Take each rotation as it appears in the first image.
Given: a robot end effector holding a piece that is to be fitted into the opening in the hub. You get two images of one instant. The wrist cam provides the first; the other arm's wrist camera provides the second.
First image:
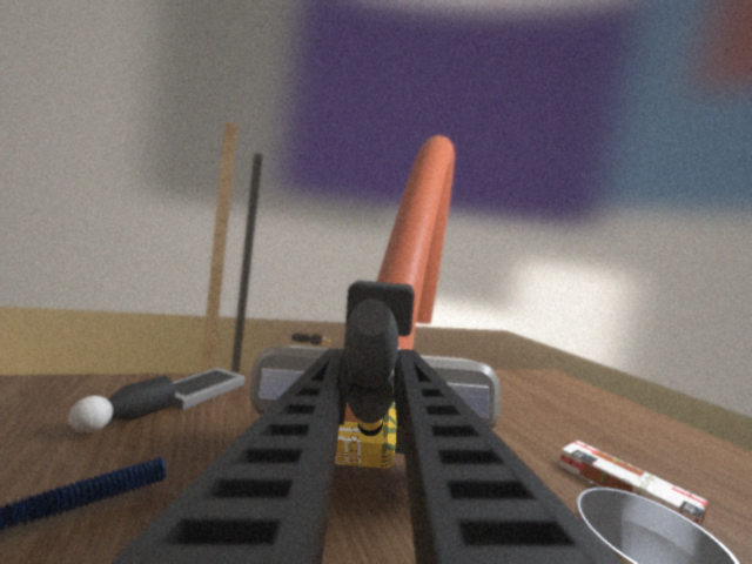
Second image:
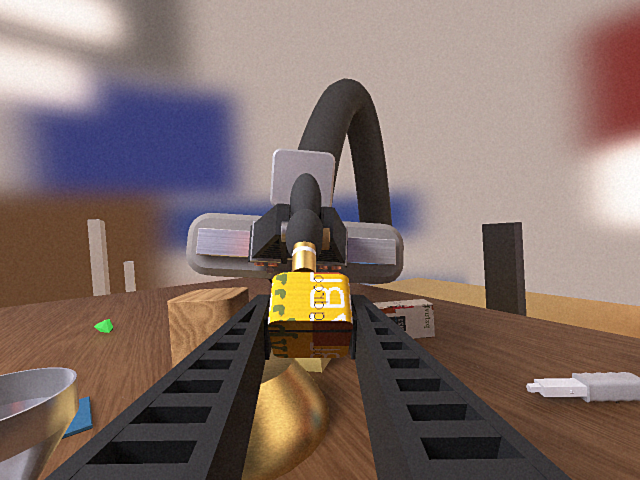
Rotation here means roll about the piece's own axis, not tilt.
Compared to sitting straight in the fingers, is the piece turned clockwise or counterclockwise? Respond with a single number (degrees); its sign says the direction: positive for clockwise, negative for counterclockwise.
+3
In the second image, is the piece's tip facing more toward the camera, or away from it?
toward
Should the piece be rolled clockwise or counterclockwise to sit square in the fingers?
counterclockwise
